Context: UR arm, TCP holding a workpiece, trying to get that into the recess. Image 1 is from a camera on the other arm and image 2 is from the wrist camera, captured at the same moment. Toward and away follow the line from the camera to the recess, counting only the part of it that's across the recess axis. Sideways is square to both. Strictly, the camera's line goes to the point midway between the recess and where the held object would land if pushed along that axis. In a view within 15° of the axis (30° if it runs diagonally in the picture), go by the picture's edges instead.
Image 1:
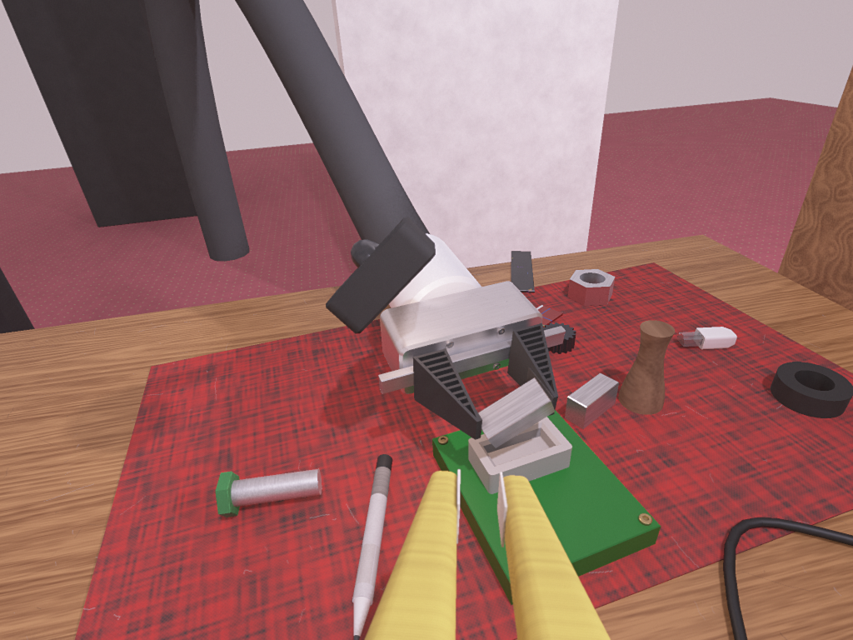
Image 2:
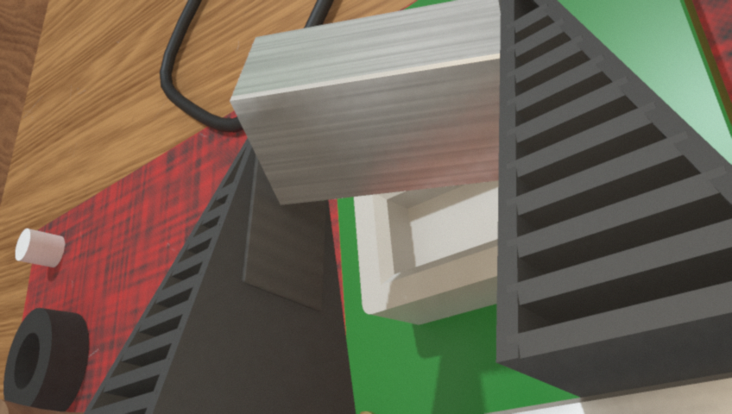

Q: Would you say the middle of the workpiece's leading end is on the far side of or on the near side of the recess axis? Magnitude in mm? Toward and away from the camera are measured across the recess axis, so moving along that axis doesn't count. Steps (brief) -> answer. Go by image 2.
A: Image 2: leading end at [407, 157], recess at [467, 200]
Image 1: leading end at [518, 418], recess at [519, 443]
Let g be the gap along the axis, d the offset away from image 2's camera, and s the offset downward in image 2
s ≈ -1.7 mm
In image 2 it looks 11.1 mm out along the axis: 0.6 g + 0.8 d + 0.01 s = 11.1
In image 1 it looks 13.4 mm out along the axis: 0.71 g - 0.13 d + 0.7 s = 13.4
Solving: g = 20.3 mm, d = -1.3 mm
Final answer: near side, 1.3 mm
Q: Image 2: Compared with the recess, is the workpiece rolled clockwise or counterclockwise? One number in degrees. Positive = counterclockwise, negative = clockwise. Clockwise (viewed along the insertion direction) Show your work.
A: Across its leading end, its midline runs from [290, 172] to [536, 141]
Matched to the recess, that would run from [290, 172] to [536, 142]
So it's rolled about 0°
Final answer: 0
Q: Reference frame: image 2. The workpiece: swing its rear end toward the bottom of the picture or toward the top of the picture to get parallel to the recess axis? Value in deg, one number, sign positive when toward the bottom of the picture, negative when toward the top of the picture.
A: 34
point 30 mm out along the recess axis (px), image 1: [522, 404]
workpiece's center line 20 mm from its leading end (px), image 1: [511, 408]
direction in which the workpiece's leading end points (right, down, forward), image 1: [0.33, 0.43, 0.84]
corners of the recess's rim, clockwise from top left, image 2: [380, 196], [560, 116], [581, 204], [387, 272]
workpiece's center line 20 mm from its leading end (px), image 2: [377, 45]
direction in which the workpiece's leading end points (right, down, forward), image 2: [0.24, 0.69, 0.68]
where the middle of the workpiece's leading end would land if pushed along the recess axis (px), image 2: [478, 194]
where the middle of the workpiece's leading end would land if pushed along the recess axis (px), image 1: [516, 444]
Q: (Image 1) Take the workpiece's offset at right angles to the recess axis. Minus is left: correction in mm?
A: 1.7 mm
